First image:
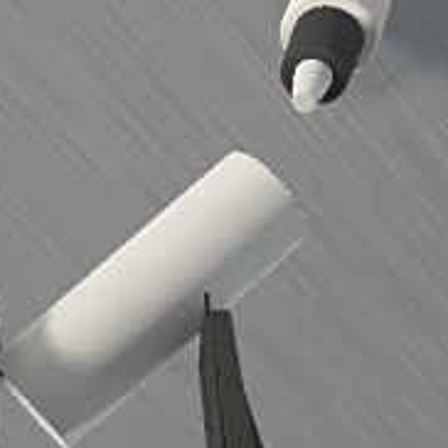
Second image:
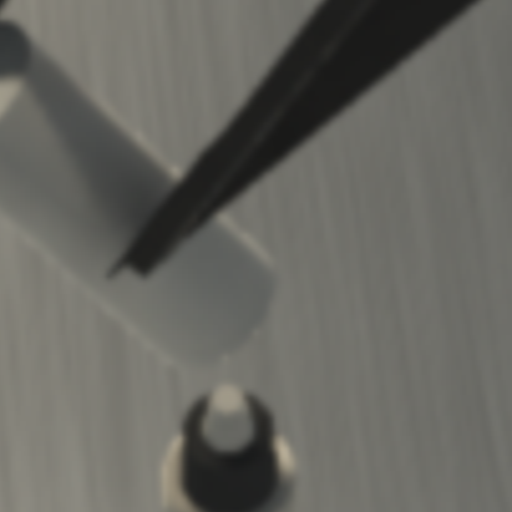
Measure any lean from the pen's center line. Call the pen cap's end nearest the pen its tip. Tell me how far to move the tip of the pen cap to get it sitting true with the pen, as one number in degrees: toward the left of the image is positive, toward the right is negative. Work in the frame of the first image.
27°

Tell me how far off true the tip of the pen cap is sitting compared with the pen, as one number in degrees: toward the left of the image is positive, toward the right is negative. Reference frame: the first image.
-27°

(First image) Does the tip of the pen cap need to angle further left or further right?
Further left

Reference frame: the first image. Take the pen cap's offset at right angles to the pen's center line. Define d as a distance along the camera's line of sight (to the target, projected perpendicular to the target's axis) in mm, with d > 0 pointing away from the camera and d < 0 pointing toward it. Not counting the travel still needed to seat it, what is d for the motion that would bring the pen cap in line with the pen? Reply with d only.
-1

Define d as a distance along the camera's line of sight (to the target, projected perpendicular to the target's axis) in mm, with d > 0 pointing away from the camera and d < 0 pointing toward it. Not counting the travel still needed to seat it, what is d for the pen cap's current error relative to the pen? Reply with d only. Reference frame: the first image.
1

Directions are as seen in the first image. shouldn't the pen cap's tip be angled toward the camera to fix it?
no
